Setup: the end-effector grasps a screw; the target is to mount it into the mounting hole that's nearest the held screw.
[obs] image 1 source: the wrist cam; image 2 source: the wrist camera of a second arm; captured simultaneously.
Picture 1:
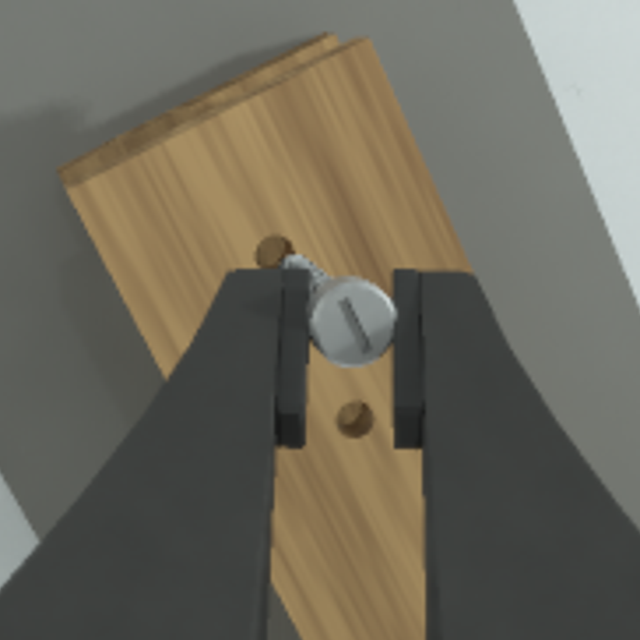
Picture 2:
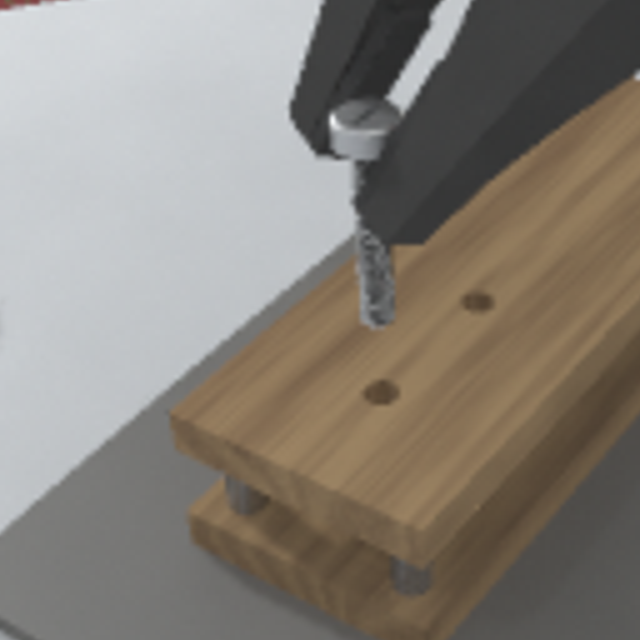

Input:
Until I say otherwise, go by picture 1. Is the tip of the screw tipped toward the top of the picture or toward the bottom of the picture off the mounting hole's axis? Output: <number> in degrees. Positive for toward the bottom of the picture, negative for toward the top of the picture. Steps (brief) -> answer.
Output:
Tip at (294, 273)
20 mm back along its center line: (338, 311)
If it were straight, that would be at (338, 311)
The difference has a component of 0.0 px toward the top of the picture
At about 10.99 px/mm, that's 0.0 / 10.99 = 0.0 mm
Its tail end leans asin(0.0 / 20) = 0° that way
Final answer: 0
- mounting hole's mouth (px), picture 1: (275, 255)
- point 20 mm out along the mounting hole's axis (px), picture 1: (313, 288)
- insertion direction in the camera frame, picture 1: [-0.23, -0.23, 0.95]
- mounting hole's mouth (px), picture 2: (381, 392)
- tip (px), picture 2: (378, 318)
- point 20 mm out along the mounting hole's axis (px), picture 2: (374, 253)
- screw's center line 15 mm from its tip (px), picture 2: (372, 206)
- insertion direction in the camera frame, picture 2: [0.04, 0.68, 0.73]
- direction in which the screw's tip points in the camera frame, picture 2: [0.04, 0.68, 0.73]
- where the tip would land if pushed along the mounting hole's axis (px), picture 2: (382, 393)
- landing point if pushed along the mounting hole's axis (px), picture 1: (273, 255)
